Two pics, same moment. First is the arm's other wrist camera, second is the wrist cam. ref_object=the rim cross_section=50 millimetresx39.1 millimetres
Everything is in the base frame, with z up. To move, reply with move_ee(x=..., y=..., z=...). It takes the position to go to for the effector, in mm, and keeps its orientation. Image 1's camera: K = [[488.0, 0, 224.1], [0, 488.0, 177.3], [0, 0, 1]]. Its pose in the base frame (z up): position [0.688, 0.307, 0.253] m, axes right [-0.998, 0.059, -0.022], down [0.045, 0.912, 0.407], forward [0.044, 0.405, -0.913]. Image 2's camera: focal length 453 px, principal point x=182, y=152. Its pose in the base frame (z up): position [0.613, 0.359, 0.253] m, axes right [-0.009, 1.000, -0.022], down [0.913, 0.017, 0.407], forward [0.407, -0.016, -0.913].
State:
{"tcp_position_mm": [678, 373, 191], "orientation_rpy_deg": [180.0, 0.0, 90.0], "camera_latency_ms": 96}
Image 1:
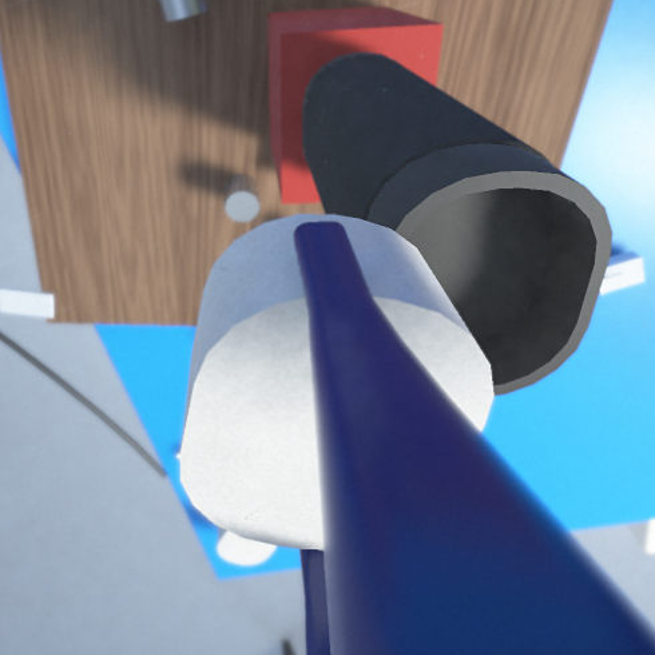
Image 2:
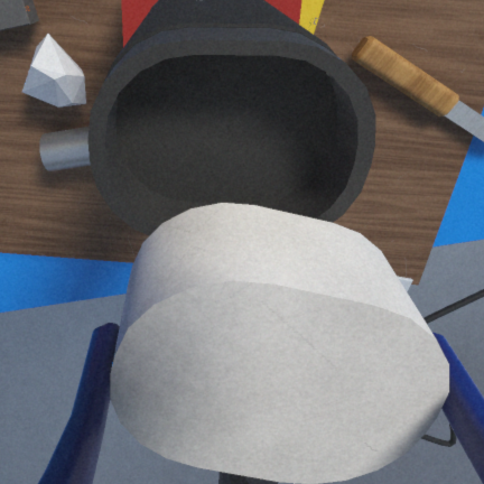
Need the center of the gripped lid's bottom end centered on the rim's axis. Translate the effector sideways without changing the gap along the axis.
move_ee(x=646, y=366, z=191)
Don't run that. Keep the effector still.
move_ee(x=678, y=373, z=191)
